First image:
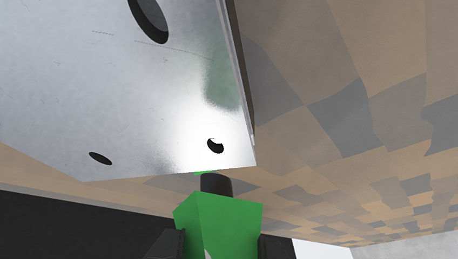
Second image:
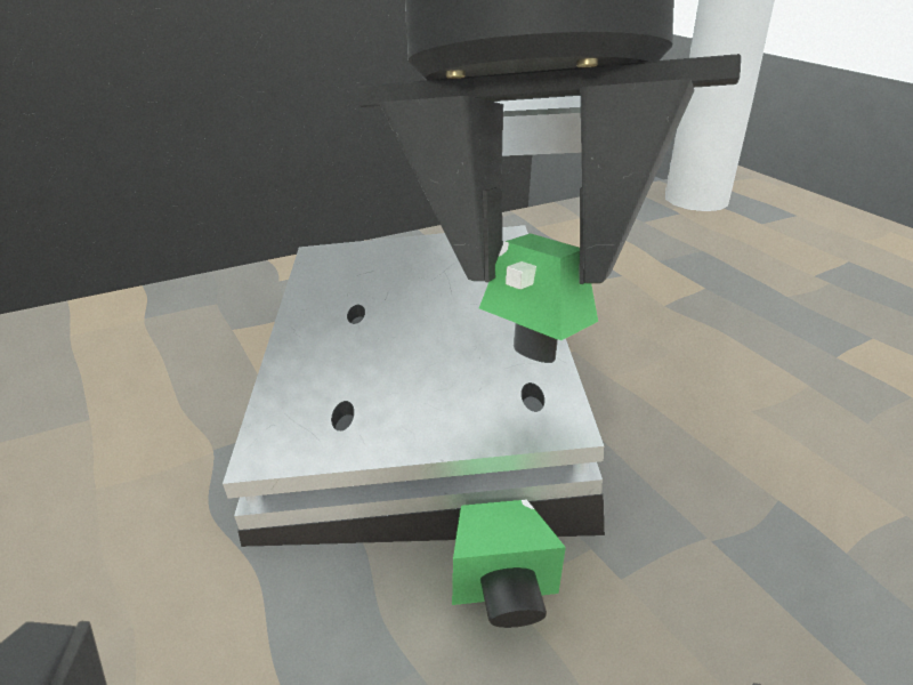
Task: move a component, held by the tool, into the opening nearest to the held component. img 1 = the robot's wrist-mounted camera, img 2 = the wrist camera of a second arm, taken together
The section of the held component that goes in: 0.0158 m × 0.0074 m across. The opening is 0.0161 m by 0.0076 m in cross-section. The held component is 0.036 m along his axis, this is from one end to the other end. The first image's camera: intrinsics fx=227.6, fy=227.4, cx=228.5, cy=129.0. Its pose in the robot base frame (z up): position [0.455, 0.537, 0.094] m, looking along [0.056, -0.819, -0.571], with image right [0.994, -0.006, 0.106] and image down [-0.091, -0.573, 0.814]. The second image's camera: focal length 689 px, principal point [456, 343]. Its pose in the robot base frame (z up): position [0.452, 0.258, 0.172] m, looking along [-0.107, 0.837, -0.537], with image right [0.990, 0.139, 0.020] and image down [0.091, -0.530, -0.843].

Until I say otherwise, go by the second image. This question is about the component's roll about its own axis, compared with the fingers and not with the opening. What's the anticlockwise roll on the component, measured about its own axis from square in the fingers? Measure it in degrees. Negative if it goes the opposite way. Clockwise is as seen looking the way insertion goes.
-24
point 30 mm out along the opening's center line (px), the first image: [213, 209]
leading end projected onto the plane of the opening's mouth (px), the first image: [216, 145]
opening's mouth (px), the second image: [532, 396]
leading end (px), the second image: [533, 354]
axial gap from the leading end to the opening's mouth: 16.5 mm
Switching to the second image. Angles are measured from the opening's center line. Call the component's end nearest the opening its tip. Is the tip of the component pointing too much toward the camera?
Yes
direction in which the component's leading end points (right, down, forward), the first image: [-0.11, -0.74, 0.66]
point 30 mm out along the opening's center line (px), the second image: [530, 318]
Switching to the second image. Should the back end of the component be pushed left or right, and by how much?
Left, 6°
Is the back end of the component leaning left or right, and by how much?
Right, 6°
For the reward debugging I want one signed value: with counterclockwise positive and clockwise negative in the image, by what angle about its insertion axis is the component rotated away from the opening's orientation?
44°
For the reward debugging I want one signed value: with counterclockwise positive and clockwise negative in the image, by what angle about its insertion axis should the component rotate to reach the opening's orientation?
-44°
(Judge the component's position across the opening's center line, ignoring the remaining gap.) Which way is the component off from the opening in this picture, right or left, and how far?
Right, 0.7 mm
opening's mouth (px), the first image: [215, 146]
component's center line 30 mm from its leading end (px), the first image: [221, 252]
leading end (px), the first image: [216, 178]
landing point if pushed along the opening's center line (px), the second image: [534, 395]
